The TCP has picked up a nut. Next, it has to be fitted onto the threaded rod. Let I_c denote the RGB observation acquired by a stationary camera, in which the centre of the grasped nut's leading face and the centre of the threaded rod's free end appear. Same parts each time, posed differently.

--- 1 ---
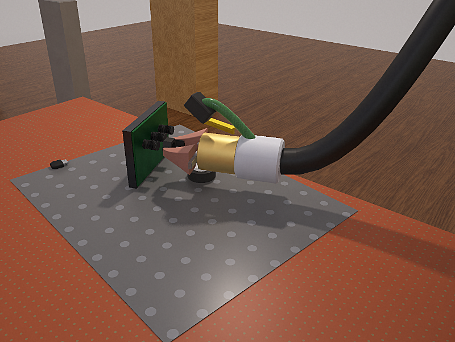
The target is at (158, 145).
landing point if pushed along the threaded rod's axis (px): (158, 145)
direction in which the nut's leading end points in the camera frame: [-0.97, -0.14, 0.22]

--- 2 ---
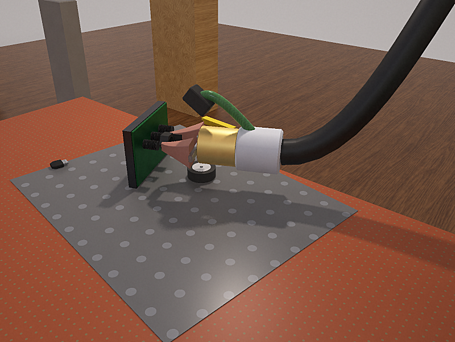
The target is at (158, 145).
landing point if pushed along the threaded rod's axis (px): (157, 140)
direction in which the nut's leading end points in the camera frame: [-0.95, -0.17, 0.26]

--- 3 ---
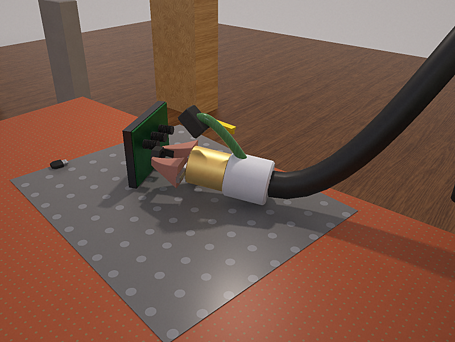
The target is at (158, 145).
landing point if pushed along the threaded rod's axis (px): (153, 155)
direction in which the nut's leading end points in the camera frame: [-0.96, -0.15, 0.24]

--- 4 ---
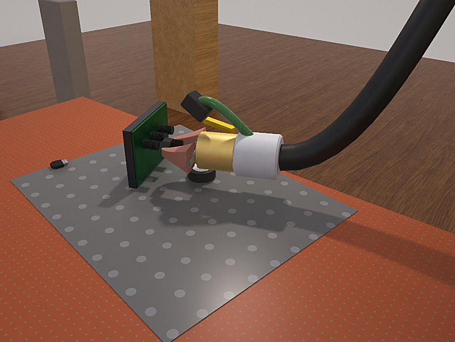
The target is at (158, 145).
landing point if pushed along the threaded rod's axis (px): (158, 145)
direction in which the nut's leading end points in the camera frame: [-0.97, -0.14, 0.21]

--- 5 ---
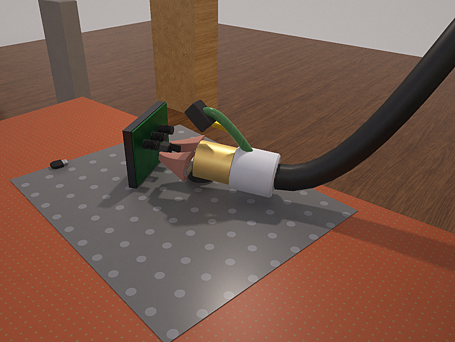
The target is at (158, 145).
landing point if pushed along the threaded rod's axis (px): (157, 149)
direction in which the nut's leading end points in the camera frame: [-0.96, -0.22, 0.17]
